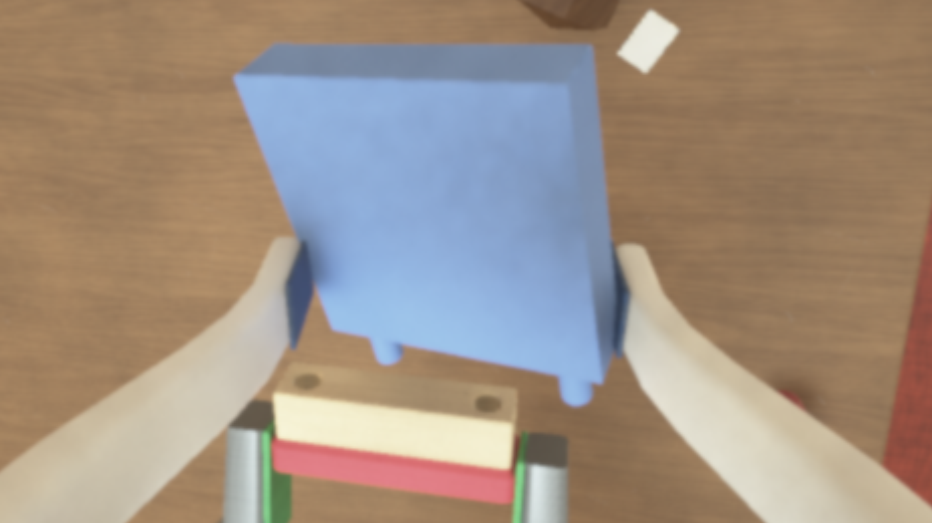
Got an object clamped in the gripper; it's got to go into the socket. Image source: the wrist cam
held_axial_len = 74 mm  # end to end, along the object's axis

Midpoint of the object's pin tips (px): (478,374)
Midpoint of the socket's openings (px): (395,390)
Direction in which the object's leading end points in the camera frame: [0.20, 0.79, 0.58]
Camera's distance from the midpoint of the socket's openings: 18.7 cm
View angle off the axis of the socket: 51.7 degrees
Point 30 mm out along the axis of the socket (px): (394,279)
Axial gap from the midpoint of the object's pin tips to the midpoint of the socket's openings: 14.2 mm
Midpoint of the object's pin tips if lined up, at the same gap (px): (395,340)
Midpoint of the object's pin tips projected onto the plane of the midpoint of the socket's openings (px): (476,426)

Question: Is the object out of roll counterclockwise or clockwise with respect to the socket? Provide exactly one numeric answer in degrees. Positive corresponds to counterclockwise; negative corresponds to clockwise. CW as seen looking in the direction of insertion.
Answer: -15.8

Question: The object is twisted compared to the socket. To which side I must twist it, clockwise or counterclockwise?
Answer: Counterclockwise

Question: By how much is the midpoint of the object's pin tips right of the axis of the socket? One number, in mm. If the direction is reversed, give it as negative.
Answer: 18.4

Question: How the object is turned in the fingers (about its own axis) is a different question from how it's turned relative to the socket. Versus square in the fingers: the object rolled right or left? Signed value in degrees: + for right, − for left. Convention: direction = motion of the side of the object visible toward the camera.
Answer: -22.8

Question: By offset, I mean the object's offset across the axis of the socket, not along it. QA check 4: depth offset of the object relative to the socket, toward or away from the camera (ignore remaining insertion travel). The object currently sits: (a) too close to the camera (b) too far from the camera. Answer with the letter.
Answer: a

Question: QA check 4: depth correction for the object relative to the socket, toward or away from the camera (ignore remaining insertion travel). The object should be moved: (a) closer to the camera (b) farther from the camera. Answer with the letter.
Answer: b

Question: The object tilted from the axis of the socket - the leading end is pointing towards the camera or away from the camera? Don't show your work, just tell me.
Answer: Away

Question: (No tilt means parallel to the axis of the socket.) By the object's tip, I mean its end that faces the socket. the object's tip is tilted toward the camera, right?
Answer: no
